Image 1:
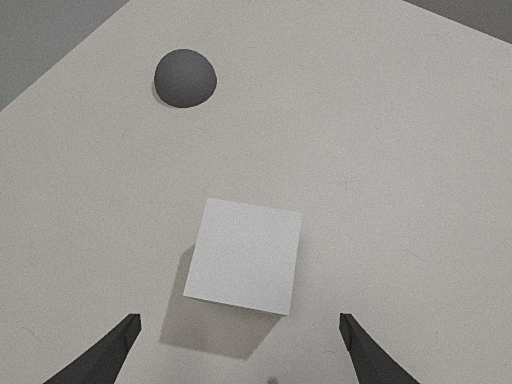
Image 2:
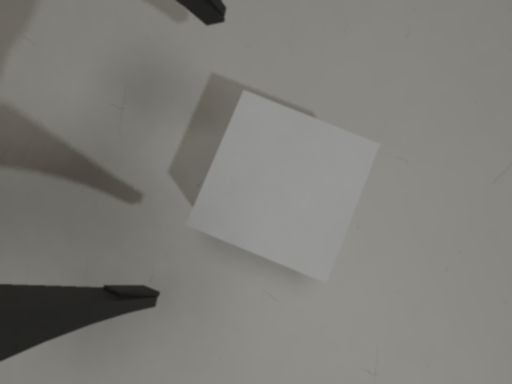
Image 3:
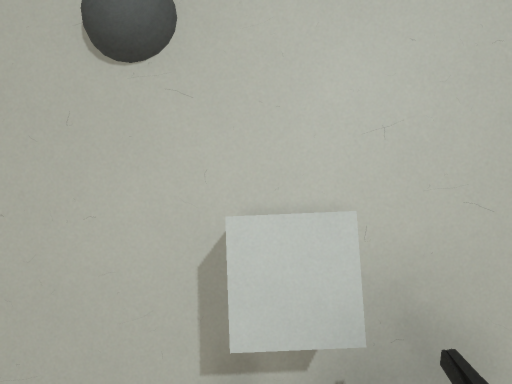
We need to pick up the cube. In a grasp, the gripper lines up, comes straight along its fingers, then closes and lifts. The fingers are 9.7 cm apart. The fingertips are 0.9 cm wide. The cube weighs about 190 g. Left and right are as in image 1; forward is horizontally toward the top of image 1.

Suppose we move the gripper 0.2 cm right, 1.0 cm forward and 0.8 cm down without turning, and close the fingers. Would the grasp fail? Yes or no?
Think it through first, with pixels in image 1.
Open fingertips: [152, 299] and [336, 299]
Their height above the table: 7.0 cm
Way in: clear.
Between the pads: nothing. They close 1.0 cm short of it.
Answer: Yes

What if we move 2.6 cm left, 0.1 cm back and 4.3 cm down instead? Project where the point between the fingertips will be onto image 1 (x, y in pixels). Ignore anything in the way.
[202, 322]

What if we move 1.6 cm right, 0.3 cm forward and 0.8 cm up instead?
[273, 314]
